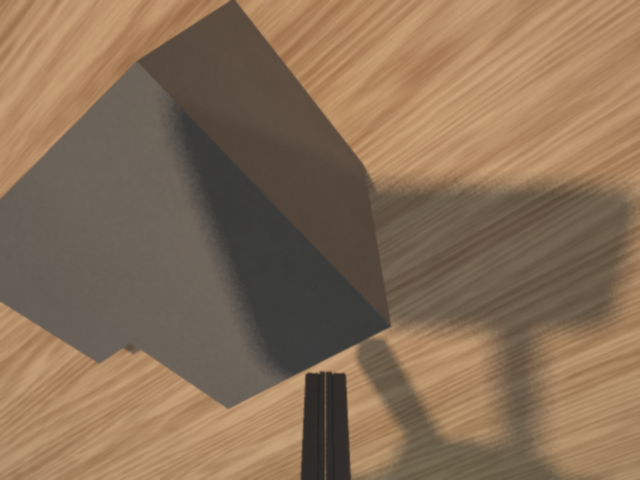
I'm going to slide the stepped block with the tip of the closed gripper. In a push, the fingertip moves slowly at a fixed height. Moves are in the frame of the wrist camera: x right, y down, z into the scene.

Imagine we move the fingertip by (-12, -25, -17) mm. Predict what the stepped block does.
It slides, and turns counterclockwise by about 10° (seen from above).

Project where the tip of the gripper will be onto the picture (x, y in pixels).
(267, 293)

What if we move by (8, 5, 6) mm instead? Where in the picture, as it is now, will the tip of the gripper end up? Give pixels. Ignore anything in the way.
(356, 396)

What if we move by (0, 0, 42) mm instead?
(324, 345)

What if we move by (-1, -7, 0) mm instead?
(320, 358)

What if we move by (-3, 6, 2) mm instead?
(313, 407)
